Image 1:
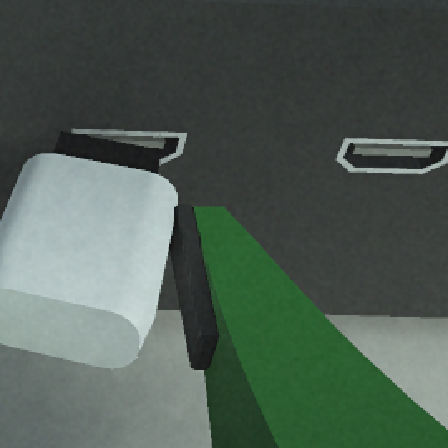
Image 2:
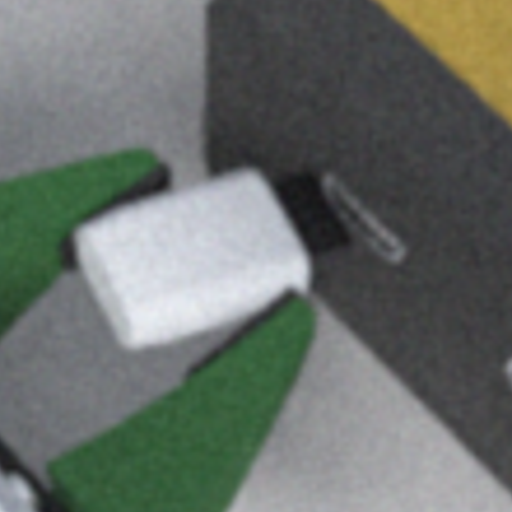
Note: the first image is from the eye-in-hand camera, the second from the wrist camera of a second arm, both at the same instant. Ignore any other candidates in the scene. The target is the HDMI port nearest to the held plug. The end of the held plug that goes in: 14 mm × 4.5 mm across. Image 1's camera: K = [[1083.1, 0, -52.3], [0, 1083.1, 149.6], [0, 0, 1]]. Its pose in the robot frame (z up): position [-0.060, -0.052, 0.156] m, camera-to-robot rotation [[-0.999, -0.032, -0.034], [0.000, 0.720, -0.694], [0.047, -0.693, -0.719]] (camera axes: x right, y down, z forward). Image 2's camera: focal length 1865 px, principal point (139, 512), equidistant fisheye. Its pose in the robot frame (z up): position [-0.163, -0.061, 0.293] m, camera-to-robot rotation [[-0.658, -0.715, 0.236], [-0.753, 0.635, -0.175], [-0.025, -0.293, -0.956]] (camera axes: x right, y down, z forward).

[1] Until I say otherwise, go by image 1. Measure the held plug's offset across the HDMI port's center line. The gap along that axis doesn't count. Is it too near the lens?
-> Yes
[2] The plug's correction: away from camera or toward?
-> Away from the camera.
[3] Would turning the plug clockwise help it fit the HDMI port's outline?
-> Yes.
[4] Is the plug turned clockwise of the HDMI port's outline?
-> No.
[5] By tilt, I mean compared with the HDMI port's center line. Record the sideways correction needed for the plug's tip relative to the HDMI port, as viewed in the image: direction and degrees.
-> Left, 14°
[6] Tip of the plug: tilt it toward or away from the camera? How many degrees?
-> Toward, 15°
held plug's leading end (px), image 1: (109, 152)
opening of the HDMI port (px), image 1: (126, 147)
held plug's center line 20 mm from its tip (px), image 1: (82, 240)
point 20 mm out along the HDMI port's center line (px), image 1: (143, 258)
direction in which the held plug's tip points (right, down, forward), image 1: [0.28, -0.54, 0.79]
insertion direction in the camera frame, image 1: [0.00, -0.72, 0.69]
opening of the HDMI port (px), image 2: (362, 221)
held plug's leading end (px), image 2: (331, 213)
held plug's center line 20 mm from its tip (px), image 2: (209, 253)
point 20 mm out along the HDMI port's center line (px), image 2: (262, 303)
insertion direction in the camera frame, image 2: [0.75, -0.63, 0.17]
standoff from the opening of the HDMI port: 4 mm
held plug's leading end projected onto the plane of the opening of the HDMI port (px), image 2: (349, 199)
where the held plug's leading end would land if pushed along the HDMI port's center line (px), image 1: (107, 134)
